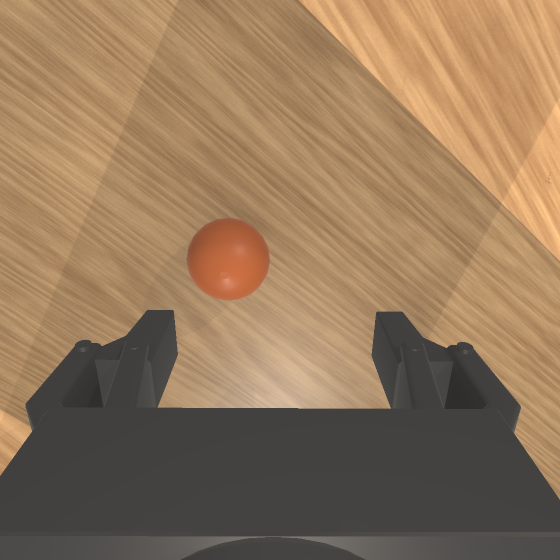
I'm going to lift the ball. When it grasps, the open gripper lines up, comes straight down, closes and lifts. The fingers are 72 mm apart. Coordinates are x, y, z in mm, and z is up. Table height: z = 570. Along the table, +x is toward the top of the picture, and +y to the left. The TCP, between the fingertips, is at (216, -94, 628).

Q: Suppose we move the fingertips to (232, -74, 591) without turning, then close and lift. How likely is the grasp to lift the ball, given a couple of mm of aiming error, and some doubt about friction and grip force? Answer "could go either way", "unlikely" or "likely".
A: likely

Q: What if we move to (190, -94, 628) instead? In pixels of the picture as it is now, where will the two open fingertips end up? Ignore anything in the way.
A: (182, 391) and (368, 392)

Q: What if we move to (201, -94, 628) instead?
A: (179, 368) and (370, 369)

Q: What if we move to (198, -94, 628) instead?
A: (180, 373) and (369, 374)

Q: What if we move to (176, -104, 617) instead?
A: (214, 402) and (385, 402)

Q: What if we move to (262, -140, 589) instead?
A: (300, 184) and (478, 186)

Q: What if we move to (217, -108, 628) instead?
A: (213, 329) and (411, 330)

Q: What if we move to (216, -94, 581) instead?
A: (197, 282) and (353, 283)
